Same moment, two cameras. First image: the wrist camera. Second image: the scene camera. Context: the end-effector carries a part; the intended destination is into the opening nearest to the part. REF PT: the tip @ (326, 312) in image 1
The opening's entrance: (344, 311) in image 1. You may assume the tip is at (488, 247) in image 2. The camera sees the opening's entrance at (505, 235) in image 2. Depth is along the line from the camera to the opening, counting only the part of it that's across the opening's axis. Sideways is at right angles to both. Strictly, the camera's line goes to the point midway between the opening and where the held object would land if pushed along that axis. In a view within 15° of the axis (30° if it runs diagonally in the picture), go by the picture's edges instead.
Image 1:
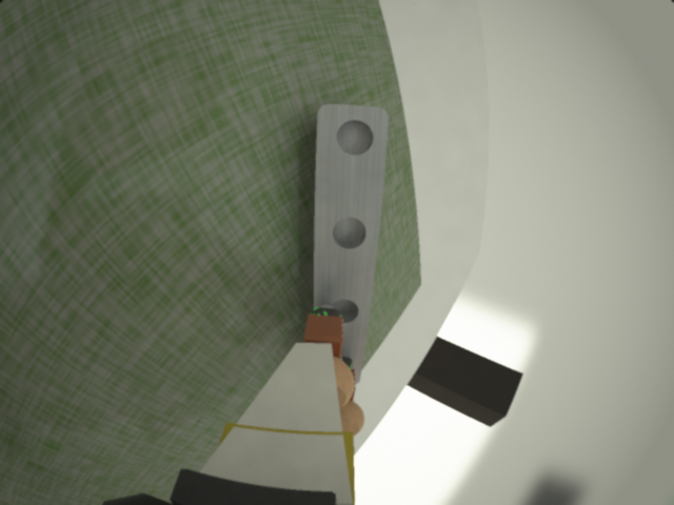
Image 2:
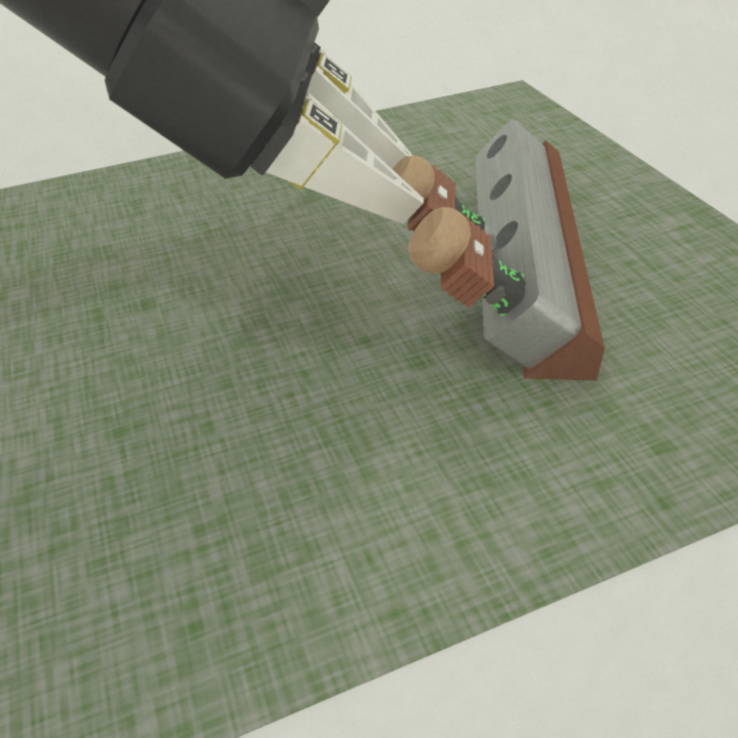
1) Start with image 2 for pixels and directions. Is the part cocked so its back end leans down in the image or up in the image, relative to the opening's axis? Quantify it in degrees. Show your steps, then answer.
Tip at (488, 247)
30 mm back along its center line: (441, 211)
If it were straight, that would be at (441, 211)
The difference has a component of 0.0 px up in the image
At about 2.23 px/mm, that's 0.0 / 2.23 = 0.0 mm
Its back end leans asin(0.0 / 30) = 0° that way
Final answer: 0°
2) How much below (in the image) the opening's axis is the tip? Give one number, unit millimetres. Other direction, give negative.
9.2
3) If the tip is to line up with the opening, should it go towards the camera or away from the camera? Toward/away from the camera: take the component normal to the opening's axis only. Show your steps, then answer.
Image 2: tip at (488, 247), opening at (505, 235)
Image 1: tip at (326, 312), opening at (344, 311)
Let g be the gap along the axis, d the offset away from image 2's camera, and s the offset downward in image 2
s ≈ 9.2 mm
In image 2 it looks 2.6 mm out along the axis: 0.91 g + 0.42 d - 0.01 s = 2.6
In image 1 it looks 0.6 mm out along the axis: 0.57 g - 0.77 d + 0.28 s = 0.6
Solving: g = 1.3 mm, d = 3.5 mm
Final answer: towards
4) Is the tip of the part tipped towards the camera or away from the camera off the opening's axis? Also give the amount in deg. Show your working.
If it were straight, the part would be seen about 66° from end-on
It's seen about 66° from end-on
Its back end leans 66 - 66 = 0°
Final answer: 0°
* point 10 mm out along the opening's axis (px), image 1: (344, 322)
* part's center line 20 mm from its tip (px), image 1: (324, 336)
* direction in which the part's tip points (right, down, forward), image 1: [0.02, -0.42, 0.91]
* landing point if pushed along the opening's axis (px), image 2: (490, 249)
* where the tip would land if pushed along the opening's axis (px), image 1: (326, 311)
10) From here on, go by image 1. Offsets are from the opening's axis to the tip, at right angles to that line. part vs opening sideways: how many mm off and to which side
9.9 mm, left
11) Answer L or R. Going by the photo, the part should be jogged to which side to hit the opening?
R
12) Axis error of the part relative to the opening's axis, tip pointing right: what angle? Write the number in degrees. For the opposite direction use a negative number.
0
